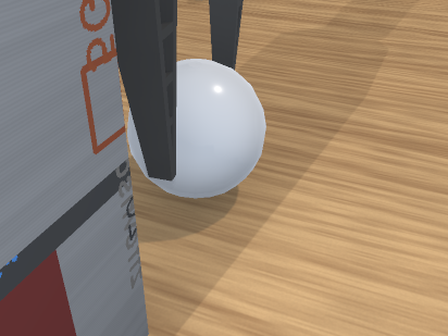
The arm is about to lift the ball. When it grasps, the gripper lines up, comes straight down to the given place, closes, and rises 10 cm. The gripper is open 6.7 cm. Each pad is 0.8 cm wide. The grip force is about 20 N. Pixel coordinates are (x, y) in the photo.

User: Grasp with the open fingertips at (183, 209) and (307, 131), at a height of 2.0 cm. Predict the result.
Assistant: A finger catches its edge, and pushes it aside.
